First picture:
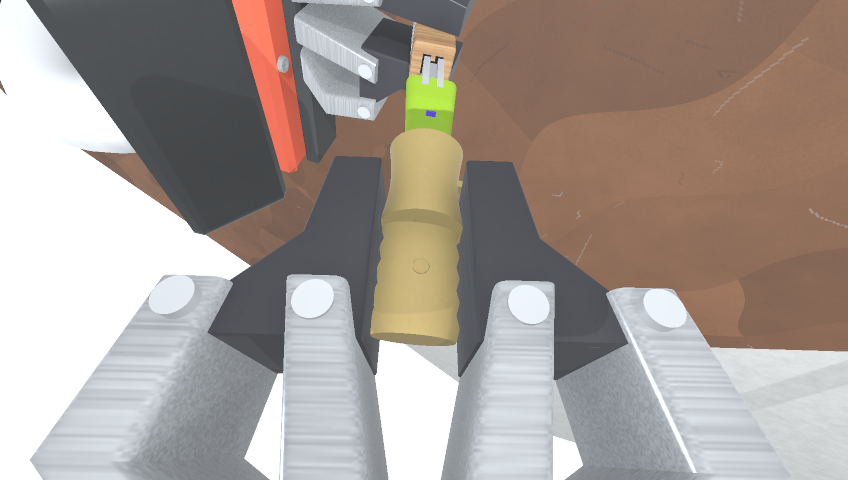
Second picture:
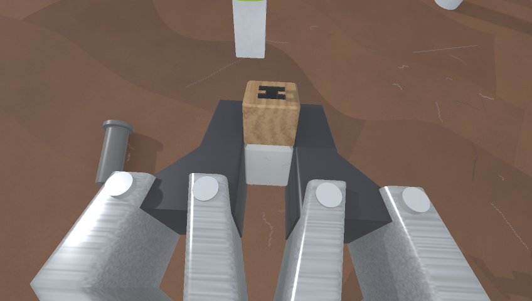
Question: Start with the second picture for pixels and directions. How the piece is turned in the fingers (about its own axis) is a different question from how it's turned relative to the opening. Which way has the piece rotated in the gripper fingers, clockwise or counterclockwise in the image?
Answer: Clockwise
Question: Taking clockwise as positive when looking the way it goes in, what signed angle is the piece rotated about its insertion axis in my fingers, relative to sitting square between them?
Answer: 7°
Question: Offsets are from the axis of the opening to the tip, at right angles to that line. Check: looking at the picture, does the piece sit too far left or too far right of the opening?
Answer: Too far left
